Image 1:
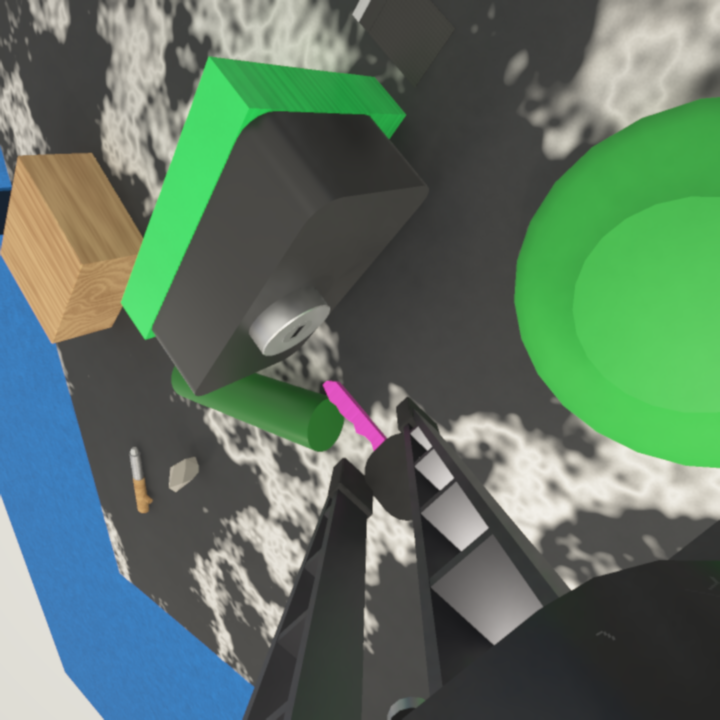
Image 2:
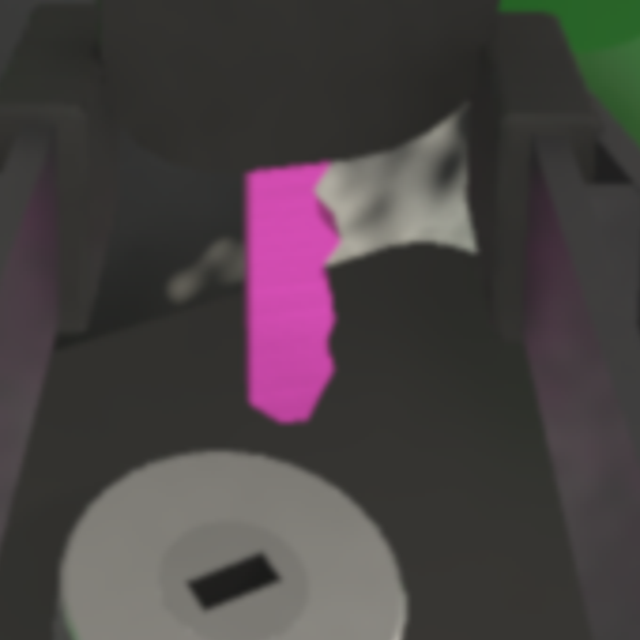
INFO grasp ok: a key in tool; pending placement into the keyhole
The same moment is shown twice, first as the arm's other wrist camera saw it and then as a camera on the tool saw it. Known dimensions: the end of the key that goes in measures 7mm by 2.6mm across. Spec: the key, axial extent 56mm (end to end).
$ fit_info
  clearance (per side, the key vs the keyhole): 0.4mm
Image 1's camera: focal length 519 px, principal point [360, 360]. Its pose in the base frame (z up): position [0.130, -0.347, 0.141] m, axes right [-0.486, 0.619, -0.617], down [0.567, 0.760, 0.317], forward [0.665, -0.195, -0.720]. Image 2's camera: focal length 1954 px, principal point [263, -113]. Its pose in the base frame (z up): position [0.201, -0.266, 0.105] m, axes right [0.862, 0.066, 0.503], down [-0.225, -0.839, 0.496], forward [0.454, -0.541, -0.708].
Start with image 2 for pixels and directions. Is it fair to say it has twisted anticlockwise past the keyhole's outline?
No

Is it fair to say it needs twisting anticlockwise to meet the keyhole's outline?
Yes

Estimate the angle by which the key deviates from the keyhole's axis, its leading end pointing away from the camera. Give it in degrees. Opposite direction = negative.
9

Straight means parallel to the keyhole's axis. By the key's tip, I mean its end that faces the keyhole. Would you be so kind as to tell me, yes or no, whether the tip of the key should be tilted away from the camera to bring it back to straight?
No

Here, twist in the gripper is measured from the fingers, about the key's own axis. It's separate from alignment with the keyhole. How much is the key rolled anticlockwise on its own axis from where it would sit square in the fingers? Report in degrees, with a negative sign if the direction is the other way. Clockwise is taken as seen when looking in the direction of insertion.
10

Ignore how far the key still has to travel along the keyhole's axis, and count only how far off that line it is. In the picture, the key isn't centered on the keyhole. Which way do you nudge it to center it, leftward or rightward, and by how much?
Leftward, 2.2 mm
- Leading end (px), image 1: [326, 382]
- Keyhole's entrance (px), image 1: [297, 331]
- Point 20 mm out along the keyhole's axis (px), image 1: [329, 375]
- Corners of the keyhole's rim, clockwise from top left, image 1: [298, 326], [305, 324], [296, 336], [289, 338]
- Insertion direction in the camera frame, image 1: [-0.59, -0.79, 0.15]
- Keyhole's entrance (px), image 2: [233, 581]
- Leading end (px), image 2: [291, 406]
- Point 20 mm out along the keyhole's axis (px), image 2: [261, 415]
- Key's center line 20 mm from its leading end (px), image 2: [294, 241]
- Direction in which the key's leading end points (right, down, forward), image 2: [0.00, 0.78, 0.63]
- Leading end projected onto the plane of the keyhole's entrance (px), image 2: [259, 588]
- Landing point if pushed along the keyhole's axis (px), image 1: [292, 335]

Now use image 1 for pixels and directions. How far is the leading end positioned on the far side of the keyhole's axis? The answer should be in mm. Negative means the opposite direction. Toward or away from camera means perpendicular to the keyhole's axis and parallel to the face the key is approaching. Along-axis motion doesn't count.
0.2

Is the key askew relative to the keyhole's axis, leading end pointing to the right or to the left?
Left

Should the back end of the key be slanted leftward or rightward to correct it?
It should be slanted leftward.
